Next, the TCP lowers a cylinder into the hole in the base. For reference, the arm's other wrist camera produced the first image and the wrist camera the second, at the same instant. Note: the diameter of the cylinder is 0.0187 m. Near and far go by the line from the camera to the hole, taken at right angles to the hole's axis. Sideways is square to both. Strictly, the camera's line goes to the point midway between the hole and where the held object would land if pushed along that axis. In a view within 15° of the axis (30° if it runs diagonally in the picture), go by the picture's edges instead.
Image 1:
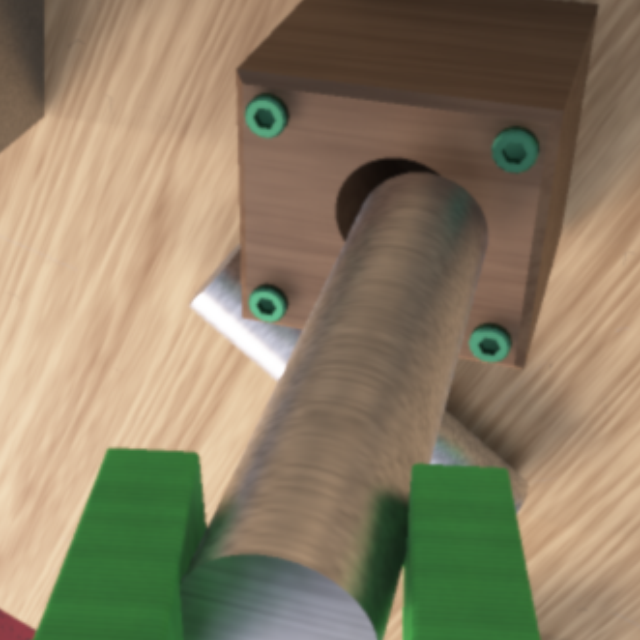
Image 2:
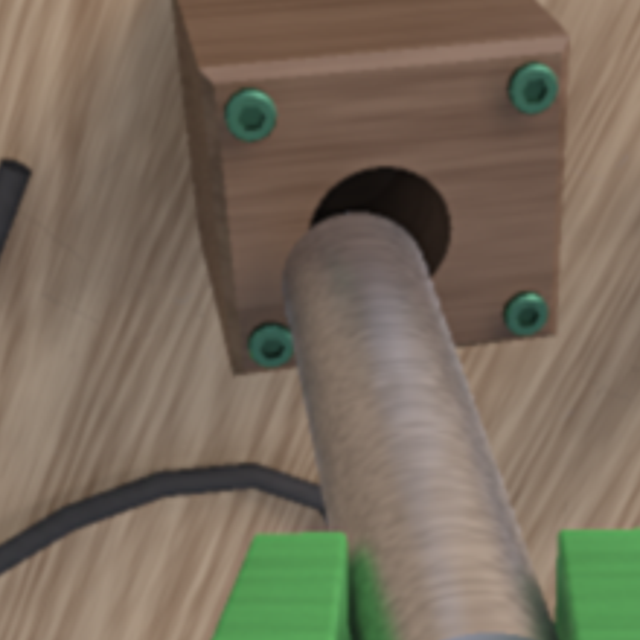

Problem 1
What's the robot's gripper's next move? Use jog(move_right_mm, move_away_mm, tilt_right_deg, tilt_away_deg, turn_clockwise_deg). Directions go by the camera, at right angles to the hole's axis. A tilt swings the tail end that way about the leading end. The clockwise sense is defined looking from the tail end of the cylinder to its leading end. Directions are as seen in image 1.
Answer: jog(-4.1, 3.7, -2, 3, 0)
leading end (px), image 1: (422, 234)
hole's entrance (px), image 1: (398, 218)
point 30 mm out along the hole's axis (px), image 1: (343, 324)
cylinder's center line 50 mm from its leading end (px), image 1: (345, 440)
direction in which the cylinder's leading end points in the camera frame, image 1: [0.26, -0.55, 0.80]
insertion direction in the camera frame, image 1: [0.31, -0.57, 0.76]
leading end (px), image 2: (353, 280)
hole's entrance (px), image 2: (380, 236)
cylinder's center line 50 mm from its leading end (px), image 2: (417, 512)
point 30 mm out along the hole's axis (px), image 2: (431, 344)
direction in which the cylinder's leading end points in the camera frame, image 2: [-0.18, -0.63, 0.76]
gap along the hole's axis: 0.73 cm
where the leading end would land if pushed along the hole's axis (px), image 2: (343, 255)
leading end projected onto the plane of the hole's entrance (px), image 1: (433, 210)
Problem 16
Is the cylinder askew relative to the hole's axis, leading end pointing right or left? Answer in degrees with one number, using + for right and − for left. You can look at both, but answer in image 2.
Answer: 4
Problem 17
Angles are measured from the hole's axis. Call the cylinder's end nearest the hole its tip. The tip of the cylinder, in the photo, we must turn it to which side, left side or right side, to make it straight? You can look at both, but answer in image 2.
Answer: left
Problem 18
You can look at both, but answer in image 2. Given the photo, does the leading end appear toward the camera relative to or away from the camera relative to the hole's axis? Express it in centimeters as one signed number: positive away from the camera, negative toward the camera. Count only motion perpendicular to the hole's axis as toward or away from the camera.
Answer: 0.03
